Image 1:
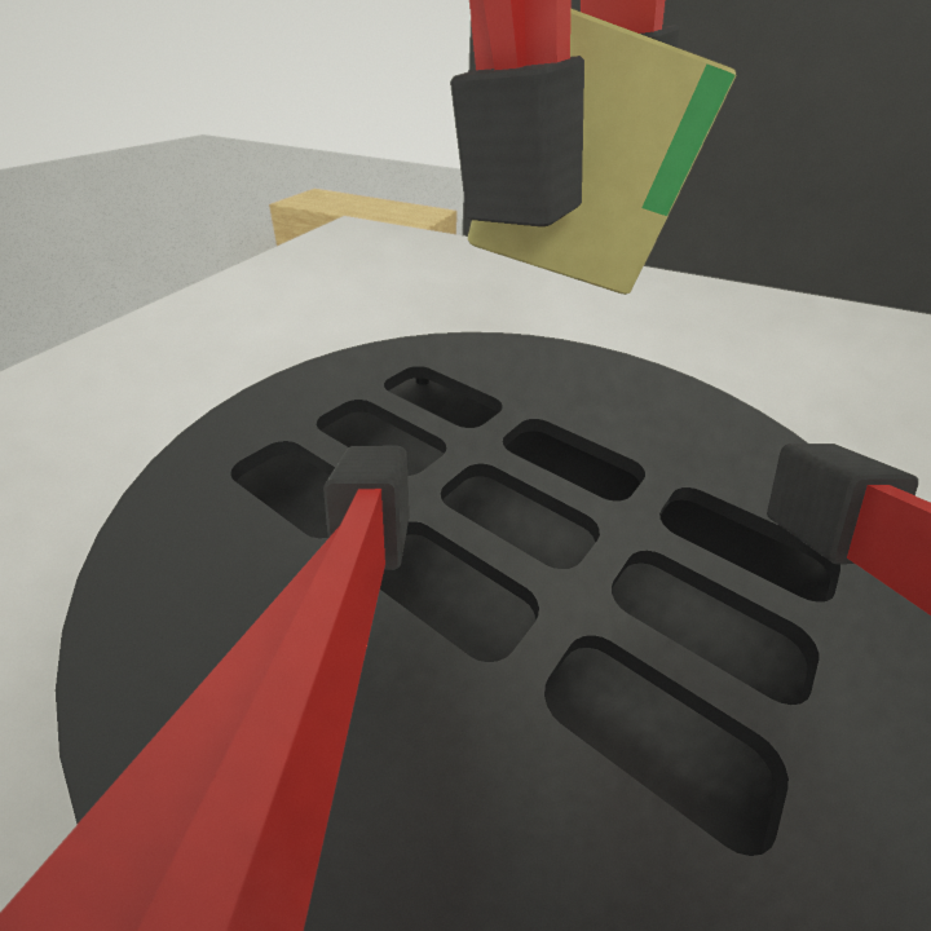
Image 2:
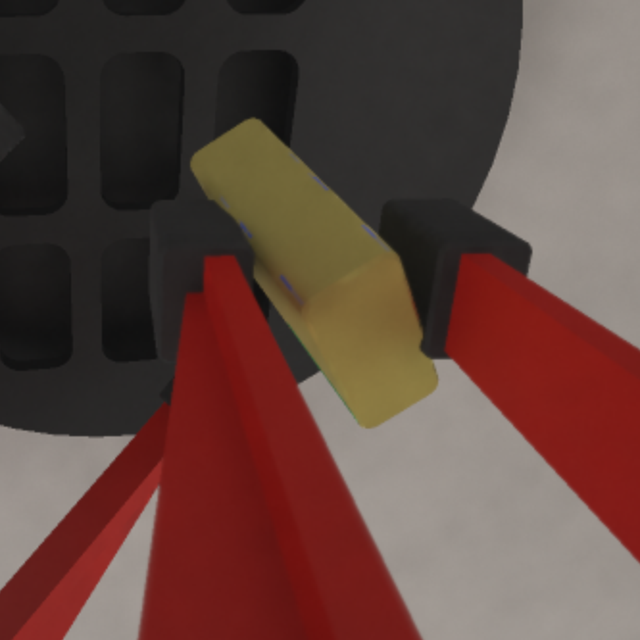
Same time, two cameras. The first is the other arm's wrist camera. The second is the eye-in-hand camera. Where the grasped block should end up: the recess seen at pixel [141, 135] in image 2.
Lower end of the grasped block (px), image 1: (548, 261)
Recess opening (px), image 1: (517, 510)
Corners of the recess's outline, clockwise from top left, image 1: (430, 496), (477, 457), (608, 526), (568, 578)
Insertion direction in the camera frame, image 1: [-0.05, 0.76, 0.65]
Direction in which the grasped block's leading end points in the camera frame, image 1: [-0.27, 0.75, 0.61]
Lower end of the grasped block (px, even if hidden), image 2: (256, 204)
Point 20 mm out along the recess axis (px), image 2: (158, 167)
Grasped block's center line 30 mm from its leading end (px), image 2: (370, 342)
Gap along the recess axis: 52.7 mm
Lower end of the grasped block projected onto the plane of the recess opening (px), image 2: (180, 107)
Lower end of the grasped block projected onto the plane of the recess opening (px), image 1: (515, 479)

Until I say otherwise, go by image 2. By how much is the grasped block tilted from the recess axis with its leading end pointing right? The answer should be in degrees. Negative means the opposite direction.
-9

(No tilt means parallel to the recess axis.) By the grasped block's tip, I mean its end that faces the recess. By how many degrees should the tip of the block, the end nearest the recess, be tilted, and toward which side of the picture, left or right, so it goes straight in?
9° to the right

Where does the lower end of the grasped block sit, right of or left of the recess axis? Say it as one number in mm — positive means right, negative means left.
8.7

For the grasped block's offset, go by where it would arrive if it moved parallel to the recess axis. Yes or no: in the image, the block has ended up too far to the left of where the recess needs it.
No

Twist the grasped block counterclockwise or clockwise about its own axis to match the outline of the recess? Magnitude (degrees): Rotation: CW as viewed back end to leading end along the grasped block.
Clockwise, 31°

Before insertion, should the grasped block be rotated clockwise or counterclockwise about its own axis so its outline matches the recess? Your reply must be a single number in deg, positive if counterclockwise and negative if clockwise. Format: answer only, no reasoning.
-31

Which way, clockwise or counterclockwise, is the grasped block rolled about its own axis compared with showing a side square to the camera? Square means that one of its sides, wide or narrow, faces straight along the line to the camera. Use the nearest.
Clockwise

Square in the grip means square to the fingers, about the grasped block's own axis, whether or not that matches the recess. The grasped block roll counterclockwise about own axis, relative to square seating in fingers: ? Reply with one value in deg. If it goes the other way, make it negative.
29

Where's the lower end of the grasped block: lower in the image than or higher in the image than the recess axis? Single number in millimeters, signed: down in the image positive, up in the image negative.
-6.0

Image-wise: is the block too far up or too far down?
Too far up

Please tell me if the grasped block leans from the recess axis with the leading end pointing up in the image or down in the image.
Up

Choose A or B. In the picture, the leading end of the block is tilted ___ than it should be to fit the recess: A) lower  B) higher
B

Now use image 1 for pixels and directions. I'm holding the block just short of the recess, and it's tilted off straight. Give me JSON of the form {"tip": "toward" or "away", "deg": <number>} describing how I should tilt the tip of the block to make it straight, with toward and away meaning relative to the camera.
{"tip": "away", "deg": 4}

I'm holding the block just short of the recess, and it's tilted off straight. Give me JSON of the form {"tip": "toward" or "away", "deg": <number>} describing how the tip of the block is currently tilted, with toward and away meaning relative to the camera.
{"tip": "toward", "deg": 4}
